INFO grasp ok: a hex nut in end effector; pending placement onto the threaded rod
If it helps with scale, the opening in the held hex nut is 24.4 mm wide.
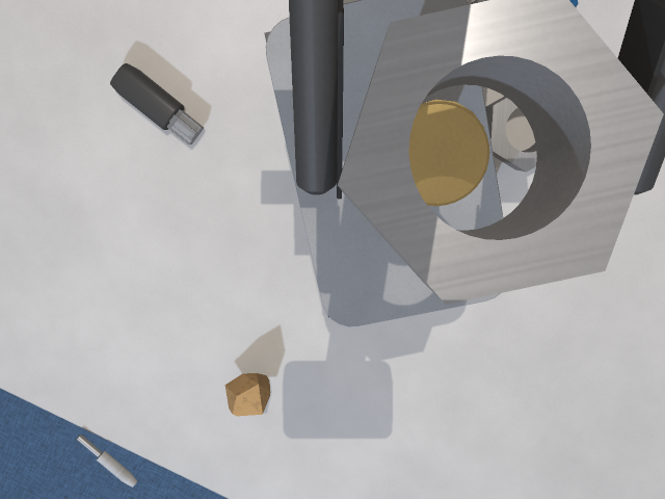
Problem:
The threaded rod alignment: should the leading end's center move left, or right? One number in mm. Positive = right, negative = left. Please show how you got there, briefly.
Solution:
Leading end at (464, 158), threaded rod at (437, 154)
Gap along the axis ≈ 30.1 mm
Pushed straight on, it lands at (437, 153)
Its miss has a component of 0.0 px right
Scale that way ≈ 4.54 px/mm
Offset = 0.0 / 4.54 = 0.0 mm
Answer: 0.0
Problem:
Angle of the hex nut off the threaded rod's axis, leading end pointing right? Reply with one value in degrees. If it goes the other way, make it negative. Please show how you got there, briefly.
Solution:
Leading end at (464, 158)
20 mm back along its center line: (499, 149)
If it were straight, that would be at (494, 163)
The difference has a component of 4.4 px right
At about 7.46 px/mm, that's 4.4 / 7.46 = 0.6 mm
Its back end leans asin(0.6 / 20) = 2° that way, so its leading end points left
Answer: -2
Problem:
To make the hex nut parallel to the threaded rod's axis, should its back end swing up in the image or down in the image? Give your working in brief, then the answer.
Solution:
Leading end at (464, 158)
20 mm back along its center line: (499, 149)
If it were straight, that would be at (494, 163)
The difference has a component of 14.0 px up in the image
At about 7.51 px/mm, that's 14.0 / 7.51 = 1.9 mm
Its back end leans asin(1.9 / 20) = 5° that way, so its leading end points down in the image
Answer: Down
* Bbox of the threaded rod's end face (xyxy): [388, 104, 487, 203]
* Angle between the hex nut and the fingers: 60°
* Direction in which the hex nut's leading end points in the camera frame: [0.00, -0.10, 1.00]
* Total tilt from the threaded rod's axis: 6°
